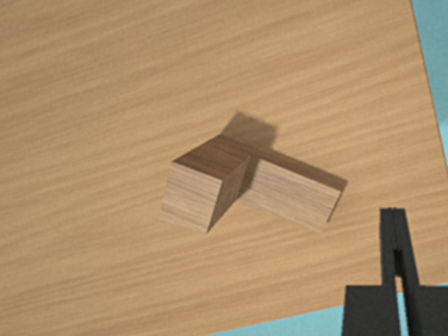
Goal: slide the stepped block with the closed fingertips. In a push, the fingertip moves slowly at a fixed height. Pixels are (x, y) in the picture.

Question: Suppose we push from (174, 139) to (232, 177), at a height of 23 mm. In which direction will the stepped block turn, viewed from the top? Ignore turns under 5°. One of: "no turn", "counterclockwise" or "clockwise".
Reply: no turn
